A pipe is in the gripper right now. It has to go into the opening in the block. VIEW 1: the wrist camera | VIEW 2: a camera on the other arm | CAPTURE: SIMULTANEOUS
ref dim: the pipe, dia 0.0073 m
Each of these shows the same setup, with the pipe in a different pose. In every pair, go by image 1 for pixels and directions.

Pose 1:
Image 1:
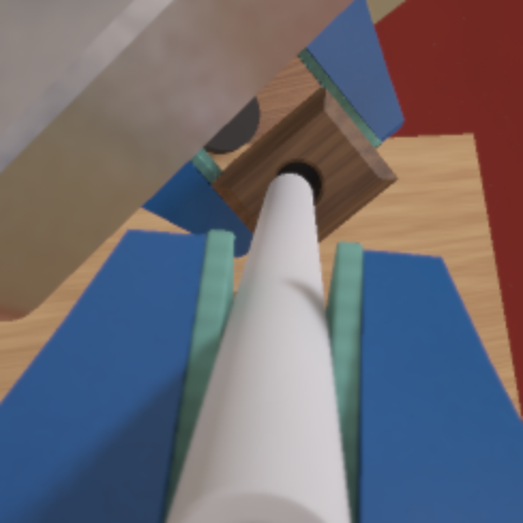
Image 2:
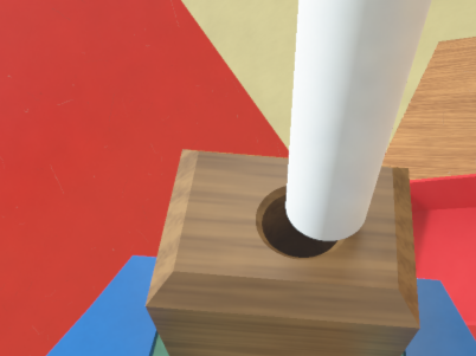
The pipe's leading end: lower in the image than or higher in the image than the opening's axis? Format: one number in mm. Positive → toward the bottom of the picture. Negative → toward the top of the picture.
1.6
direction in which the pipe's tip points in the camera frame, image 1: [0.01, -0.21, 0.98]

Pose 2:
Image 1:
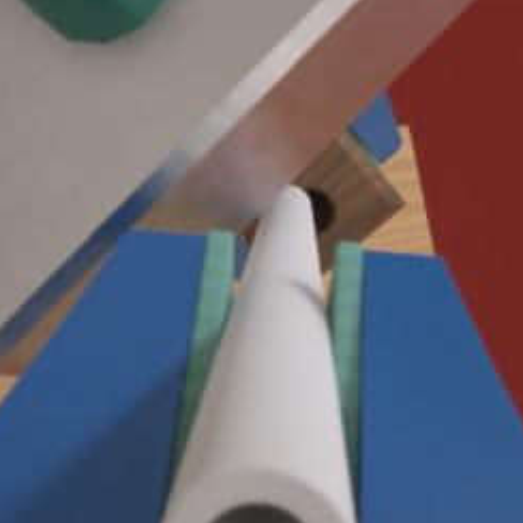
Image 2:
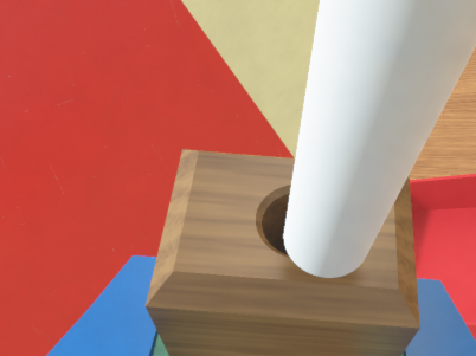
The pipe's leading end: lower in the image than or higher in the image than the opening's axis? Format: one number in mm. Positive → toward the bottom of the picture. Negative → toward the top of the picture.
-1.4
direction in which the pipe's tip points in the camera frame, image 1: [0.01, -0.18, 0.98]

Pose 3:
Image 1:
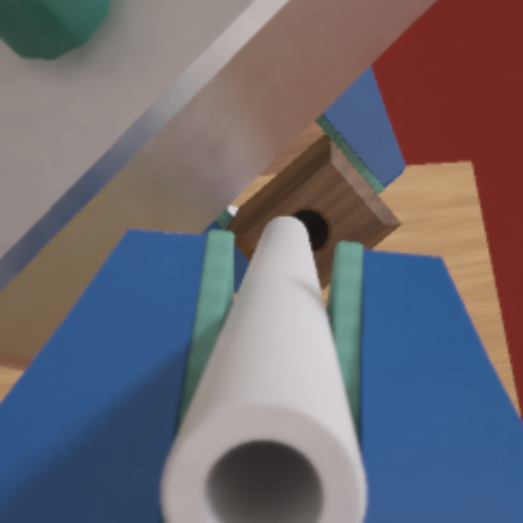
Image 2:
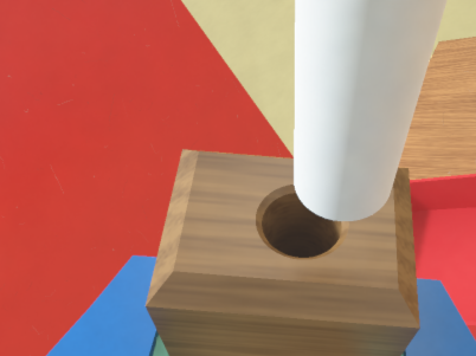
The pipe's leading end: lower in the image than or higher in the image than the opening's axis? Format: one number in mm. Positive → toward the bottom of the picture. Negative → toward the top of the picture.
-0.2
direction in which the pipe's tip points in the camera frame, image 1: [0.00, -0.12, 0.99]
